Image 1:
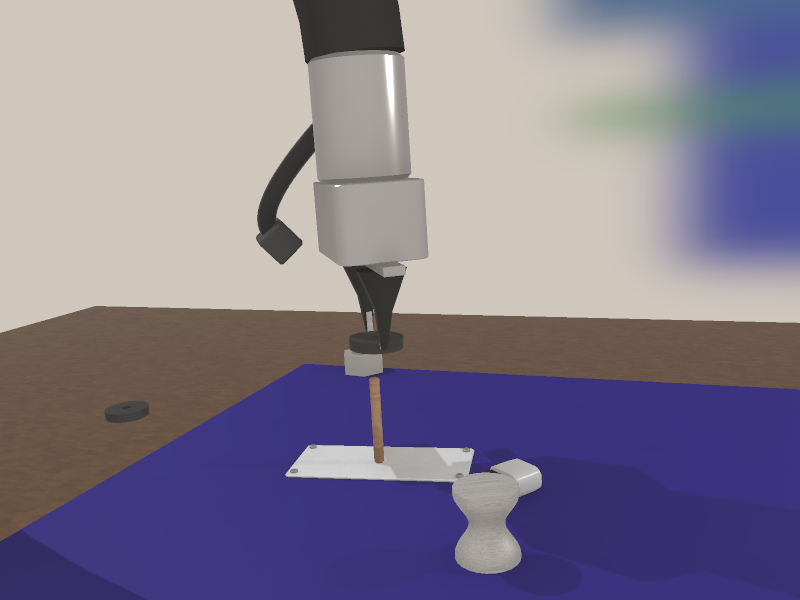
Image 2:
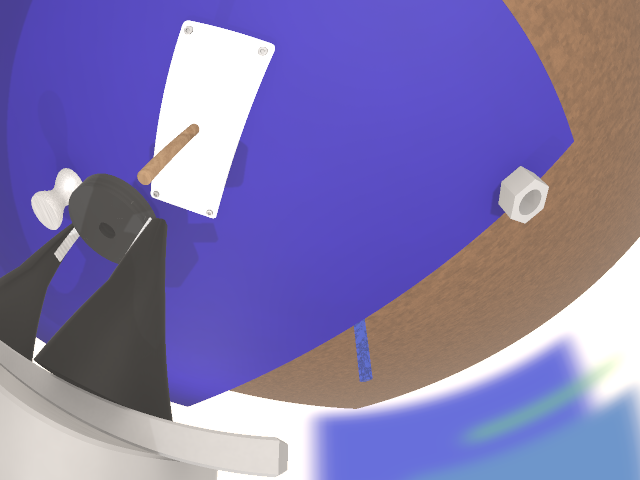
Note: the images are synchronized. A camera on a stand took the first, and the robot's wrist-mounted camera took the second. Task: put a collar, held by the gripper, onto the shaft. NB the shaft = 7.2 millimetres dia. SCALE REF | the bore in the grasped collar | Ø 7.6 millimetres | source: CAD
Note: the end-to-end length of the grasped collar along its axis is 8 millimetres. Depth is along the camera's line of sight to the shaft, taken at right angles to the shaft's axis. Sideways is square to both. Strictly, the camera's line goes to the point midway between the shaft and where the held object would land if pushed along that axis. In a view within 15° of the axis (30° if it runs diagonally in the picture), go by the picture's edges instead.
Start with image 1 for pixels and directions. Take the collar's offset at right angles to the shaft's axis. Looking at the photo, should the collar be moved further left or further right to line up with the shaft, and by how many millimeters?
Further left, 3 mm
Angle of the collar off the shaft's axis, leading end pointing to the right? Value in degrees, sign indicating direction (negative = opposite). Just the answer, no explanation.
-1.7
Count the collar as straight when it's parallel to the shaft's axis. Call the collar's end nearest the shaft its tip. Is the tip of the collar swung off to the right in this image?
No.
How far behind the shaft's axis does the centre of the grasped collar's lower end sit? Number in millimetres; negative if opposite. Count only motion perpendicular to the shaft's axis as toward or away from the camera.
0
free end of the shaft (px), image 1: [374, 377]
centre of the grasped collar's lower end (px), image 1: [376, 347]
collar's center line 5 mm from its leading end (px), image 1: [376, 340]
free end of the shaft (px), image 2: [142, 179]
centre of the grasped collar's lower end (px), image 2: [117, 216]
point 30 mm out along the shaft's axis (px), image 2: [104, 225]
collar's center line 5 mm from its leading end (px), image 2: [110, 225]
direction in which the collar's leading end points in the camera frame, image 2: [0.00, -0.69, 0.73]
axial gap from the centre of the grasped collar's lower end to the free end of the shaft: 22 mm
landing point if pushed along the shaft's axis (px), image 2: [143, 185]
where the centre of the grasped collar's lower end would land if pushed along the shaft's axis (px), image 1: [378, 377]
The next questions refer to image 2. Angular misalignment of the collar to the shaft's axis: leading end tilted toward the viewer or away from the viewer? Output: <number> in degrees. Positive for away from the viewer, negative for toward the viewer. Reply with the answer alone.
-1.0
